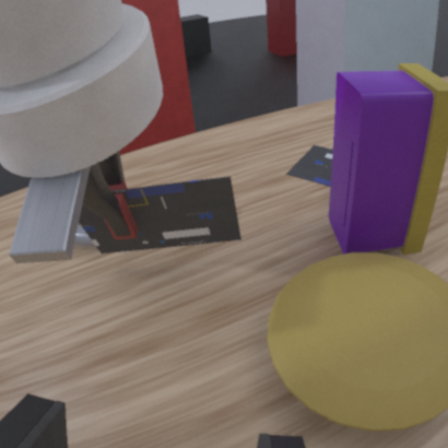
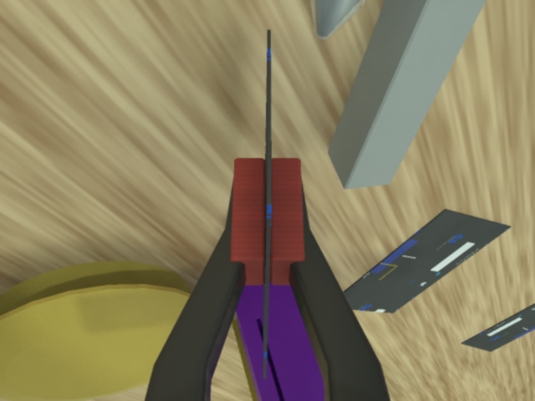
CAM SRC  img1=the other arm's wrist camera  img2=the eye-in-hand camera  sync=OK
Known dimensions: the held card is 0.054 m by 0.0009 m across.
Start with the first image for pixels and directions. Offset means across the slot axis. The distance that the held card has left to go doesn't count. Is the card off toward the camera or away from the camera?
away from the camera
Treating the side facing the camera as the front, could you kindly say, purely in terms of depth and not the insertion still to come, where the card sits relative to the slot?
Behind it
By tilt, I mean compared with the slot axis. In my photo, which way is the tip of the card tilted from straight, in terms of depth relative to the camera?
Toward the camera
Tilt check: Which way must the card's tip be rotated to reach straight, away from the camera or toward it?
The tip must be rotated 4° away from the camera.
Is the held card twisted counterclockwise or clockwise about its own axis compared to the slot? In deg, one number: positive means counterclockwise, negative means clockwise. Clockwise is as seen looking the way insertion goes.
-16
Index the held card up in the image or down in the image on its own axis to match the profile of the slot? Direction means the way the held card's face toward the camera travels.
up
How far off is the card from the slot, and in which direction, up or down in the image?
5 mm down
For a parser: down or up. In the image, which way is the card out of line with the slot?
down
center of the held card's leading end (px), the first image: (236, 211)
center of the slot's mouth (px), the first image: (348, 188)
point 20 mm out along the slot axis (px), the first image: (311, 192)
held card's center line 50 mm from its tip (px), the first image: (143, 221)
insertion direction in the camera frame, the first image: [0.99, -0.12, 0.06]
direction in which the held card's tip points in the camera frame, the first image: [0.99, -0.11, -0.01]
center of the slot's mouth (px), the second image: (275, 378)
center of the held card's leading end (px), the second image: (264, 299)
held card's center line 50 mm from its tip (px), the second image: (266, 206)
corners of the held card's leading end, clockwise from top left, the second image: (263, 235), (266, 235), (266, 374), (263, 374)
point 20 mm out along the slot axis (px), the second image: (274, 360)
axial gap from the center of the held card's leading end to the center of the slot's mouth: 60 mm
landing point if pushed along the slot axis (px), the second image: (270, 364)
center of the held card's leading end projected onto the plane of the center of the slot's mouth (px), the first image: (347, 198)
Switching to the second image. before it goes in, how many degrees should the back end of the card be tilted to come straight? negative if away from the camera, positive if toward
+3°
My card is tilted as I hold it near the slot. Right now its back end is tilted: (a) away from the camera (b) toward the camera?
a
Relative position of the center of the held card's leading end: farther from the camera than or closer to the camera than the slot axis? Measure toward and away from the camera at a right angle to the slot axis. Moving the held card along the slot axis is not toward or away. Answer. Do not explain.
farther
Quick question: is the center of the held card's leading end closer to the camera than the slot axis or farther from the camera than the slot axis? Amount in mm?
farther, 6 mm
